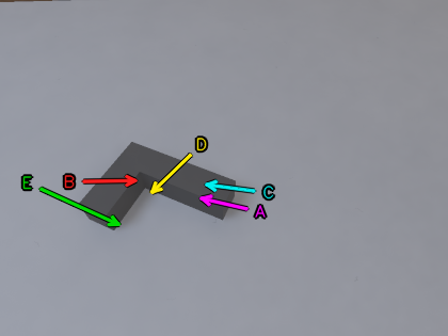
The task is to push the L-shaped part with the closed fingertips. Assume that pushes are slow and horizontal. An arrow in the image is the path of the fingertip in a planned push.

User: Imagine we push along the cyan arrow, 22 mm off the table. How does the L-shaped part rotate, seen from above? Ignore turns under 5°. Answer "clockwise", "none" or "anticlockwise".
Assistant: none
